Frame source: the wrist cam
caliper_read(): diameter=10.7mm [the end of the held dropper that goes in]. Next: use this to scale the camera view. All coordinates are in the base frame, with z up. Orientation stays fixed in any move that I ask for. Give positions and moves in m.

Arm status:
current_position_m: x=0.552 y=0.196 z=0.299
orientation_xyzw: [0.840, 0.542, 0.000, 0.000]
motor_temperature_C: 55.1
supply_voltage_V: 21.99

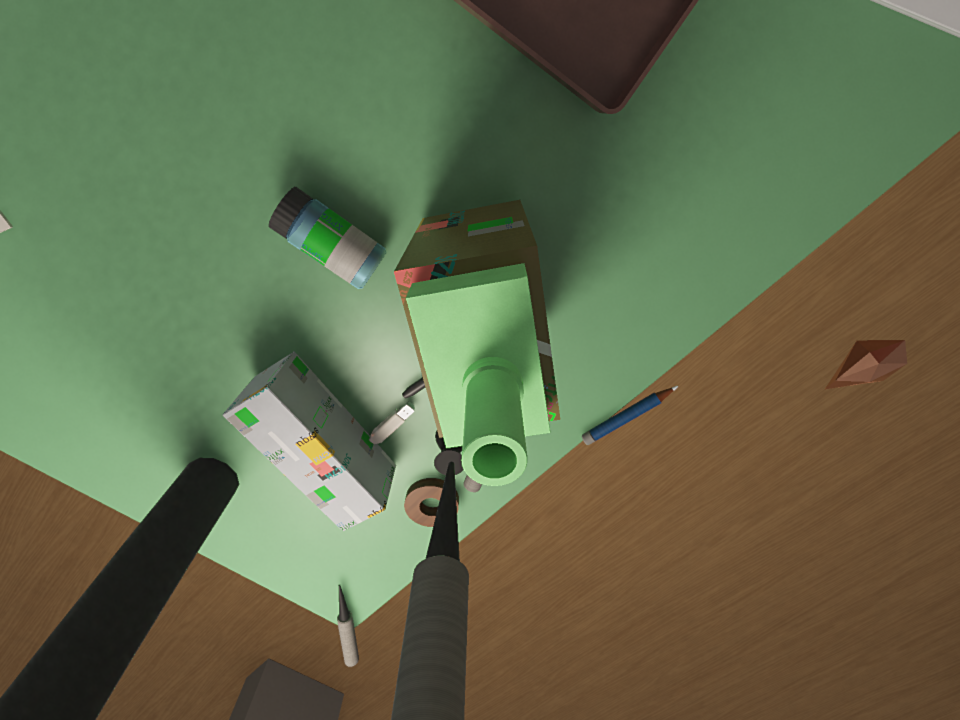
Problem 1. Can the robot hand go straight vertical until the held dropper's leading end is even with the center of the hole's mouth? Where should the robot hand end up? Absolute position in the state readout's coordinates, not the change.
x=0.552 y=0.196 z=0.299
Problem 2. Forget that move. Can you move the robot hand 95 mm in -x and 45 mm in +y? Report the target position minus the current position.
x=-0.095 y=0.045 z=0.000
